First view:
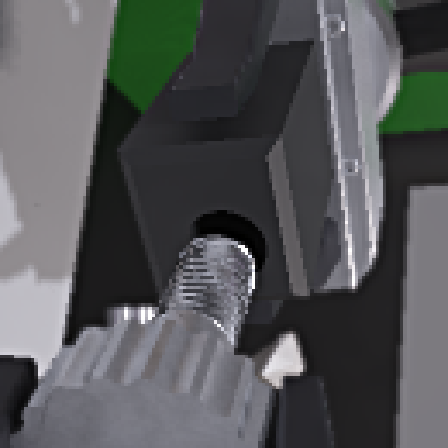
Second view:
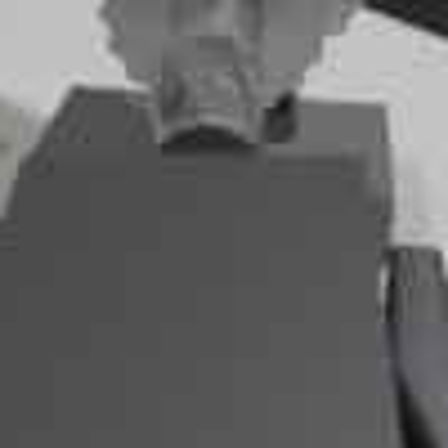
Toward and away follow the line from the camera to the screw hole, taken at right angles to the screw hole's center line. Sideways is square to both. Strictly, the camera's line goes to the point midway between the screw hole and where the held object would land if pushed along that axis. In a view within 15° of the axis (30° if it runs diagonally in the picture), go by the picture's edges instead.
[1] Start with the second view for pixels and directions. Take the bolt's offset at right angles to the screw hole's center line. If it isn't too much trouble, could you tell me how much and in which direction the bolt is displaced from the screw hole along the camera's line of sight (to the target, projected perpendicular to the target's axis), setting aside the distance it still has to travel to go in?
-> 1.7 mm toward the camera
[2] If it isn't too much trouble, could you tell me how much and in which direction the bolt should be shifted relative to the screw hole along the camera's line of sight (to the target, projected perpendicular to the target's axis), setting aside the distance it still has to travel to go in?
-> 1.7 mm away from the camera
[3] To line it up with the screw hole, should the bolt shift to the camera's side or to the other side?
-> the other side
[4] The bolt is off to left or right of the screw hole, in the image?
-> Right
